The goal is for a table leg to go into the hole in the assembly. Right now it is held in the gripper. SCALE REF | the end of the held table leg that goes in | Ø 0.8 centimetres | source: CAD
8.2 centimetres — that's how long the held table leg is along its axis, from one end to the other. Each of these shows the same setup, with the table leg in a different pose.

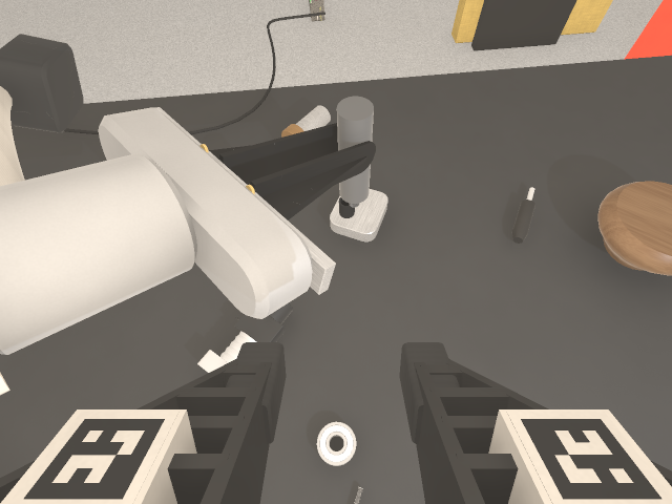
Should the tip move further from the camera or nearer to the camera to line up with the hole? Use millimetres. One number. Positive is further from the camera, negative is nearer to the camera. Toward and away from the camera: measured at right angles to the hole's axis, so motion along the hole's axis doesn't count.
2.6
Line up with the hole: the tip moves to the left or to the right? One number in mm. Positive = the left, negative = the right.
5.3
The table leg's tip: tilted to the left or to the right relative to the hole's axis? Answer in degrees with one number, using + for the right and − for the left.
0
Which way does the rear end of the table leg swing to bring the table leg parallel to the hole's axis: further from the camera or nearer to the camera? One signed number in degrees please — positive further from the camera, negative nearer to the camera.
0
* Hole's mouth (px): [346, 200]

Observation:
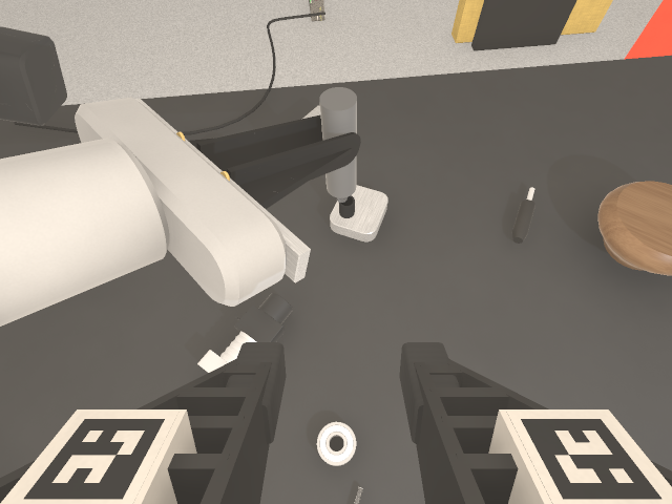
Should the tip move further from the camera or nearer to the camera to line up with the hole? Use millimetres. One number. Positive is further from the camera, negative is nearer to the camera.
1.5
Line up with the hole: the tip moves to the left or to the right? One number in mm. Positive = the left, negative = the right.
-3.7
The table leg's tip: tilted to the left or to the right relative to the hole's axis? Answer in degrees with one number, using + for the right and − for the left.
1
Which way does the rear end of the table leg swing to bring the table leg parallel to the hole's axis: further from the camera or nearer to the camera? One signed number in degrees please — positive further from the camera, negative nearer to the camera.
-1
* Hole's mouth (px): [346, 200]

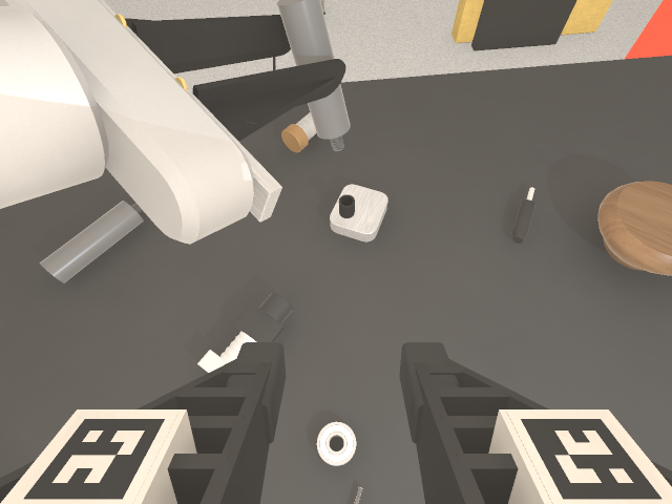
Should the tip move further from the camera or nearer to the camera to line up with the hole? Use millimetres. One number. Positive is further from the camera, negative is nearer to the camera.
-3.2
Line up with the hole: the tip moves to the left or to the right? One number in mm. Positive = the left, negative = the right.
-5.1
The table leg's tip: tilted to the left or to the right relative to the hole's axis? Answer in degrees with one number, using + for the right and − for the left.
12
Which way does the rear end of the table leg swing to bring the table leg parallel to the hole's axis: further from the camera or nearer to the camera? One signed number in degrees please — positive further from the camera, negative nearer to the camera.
-12
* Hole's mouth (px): [346, 200]

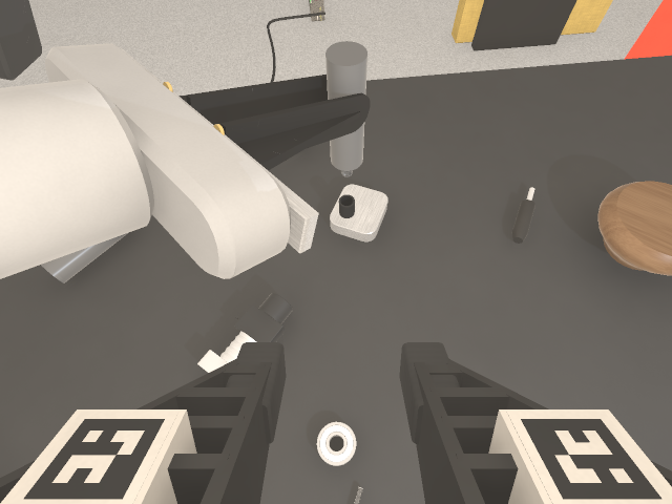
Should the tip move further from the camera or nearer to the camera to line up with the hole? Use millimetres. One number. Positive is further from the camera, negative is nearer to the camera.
0.0
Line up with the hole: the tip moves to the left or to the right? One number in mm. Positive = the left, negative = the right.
0.0
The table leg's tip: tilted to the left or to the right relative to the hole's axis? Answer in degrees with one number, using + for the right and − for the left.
0
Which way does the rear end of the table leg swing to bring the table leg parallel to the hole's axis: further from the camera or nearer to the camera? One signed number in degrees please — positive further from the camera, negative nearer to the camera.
0
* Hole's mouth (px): [346, 200]

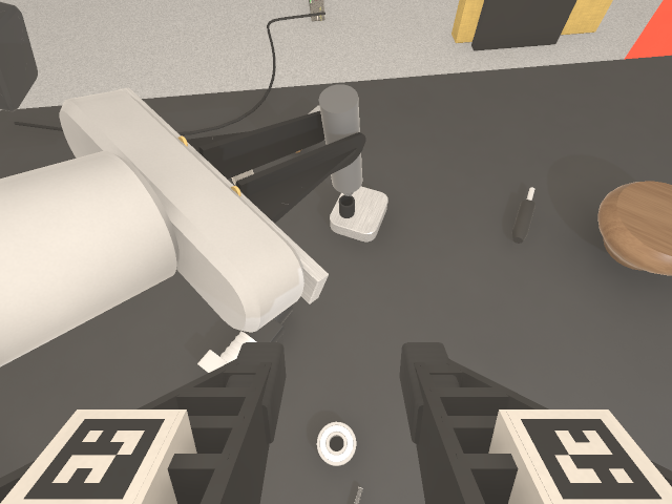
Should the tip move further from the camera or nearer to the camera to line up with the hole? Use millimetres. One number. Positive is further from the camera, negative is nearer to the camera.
1.1
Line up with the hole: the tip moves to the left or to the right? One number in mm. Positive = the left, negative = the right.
1.1
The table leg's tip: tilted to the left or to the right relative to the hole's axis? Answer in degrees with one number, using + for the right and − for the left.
4
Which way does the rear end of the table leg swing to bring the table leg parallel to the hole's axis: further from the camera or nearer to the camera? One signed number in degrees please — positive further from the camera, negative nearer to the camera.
5
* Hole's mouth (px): [346, 200]

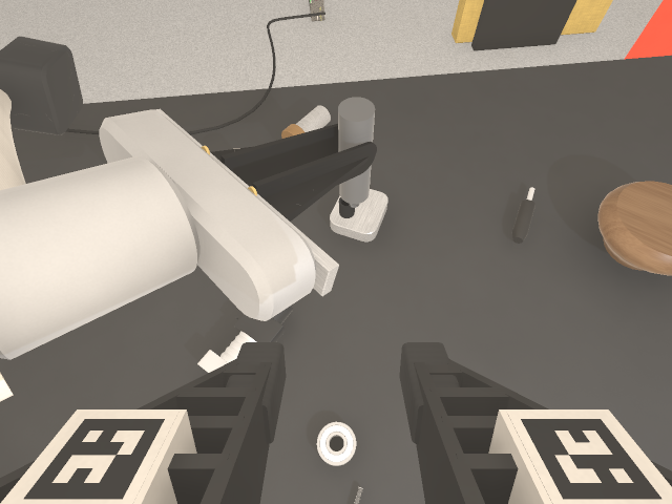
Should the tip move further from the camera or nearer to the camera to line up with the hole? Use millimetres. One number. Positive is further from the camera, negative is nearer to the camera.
2.7
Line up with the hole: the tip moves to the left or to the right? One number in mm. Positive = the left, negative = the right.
5.4
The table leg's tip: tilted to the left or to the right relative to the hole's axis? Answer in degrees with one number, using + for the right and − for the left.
0
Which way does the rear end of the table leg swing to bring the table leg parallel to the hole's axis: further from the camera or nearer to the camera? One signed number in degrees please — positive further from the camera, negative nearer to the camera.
0
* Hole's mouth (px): [346, 200]

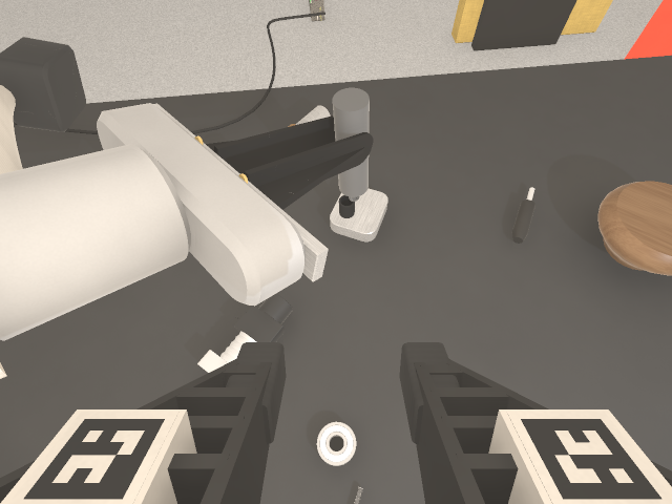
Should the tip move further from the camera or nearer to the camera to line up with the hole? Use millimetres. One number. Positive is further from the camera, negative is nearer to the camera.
-1.0
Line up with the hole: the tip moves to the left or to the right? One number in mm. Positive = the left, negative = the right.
5.2
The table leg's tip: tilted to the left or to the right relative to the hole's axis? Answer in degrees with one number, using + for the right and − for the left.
2
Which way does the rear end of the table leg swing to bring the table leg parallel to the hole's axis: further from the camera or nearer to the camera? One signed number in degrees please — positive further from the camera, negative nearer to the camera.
-1
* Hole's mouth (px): [346, 200]

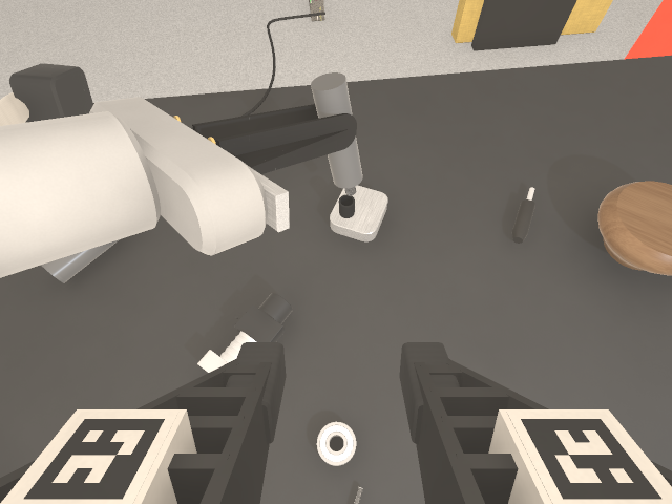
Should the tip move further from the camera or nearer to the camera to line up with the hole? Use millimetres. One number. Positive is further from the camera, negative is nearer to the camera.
-3.0
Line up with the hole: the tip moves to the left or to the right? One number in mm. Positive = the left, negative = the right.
3.0
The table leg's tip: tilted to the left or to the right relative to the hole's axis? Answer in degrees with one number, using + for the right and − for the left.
9
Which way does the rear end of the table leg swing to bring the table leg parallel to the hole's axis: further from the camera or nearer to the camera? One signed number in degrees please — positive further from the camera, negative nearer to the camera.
-9
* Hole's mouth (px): [346, 200]
